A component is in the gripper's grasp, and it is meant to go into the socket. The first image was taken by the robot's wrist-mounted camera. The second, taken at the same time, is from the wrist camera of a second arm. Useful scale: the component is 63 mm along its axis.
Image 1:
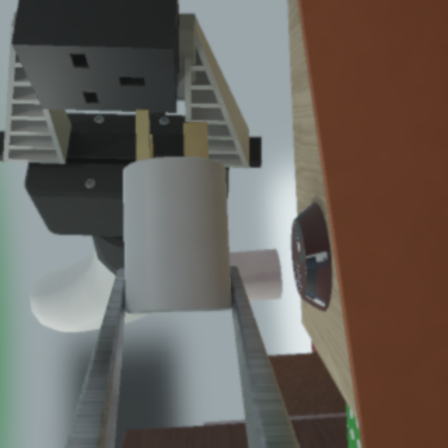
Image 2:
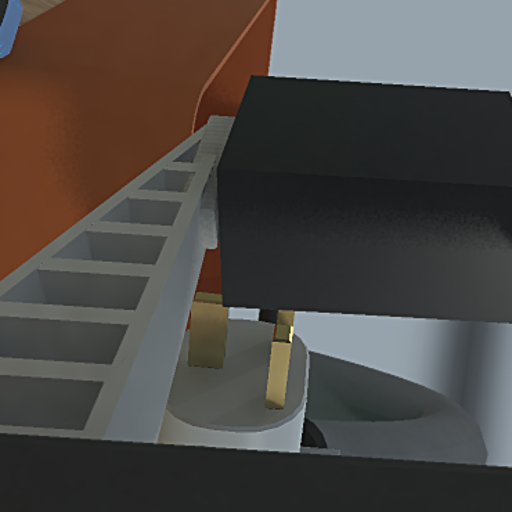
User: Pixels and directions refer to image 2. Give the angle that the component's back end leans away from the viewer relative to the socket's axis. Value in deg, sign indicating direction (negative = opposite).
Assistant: -10

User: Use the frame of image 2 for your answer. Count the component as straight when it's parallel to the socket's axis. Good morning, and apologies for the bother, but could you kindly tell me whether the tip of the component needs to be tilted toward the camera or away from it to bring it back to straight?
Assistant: Toward

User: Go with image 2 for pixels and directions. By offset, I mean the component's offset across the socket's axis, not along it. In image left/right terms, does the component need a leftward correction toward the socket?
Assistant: No

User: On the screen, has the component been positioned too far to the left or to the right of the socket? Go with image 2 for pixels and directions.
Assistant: It has been positioned too far to the left.

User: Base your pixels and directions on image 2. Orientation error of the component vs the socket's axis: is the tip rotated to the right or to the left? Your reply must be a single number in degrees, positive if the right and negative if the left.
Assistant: 5

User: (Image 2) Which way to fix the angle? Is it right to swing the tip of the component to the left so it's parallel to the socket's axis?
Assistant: Yes

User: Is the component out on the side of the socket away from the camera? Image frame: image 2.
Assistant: Yes

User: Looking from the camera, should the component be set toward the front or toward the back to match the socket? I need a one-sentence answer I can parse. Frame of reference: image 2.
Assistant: It should be set toward the front.

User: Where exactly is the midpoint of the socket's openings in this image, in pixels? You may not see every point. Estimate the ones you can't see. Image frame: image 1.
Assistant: (111,81)

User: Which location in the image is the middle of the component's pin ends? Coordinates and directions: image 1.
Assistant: (172,124)

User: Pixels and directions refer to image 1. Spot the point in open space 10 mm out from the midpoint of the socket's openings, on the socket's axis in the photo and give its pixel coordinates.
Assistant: (109,105)

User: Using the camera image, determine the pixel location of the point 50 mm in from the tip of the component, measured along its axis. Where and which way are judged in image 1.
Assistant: (177,270)

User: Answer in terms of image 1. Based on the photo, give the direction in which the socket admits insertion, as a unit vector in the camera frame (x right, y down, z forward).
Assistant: [0.04, -0.95, 0.30]

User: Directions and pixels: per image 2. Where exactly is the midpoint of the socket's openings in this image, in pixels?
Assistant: (352,249)

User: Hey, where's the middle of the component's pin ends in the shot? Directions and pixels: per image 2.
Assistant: (244,300)

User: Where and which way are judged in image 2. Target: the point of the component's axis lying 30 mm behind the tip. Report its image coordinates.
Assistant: (234,408)

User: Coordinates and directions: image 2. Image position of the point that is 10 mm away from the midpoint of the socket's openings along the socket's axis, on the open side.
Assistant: (349,287)

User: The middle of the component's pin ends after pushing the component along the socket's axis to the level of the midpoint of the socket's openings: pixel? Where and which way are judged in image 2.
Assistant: (243,227)

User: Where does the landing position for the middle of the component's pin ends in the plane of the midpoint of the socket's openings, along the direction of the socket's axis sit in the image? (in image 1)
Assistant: (175,73)
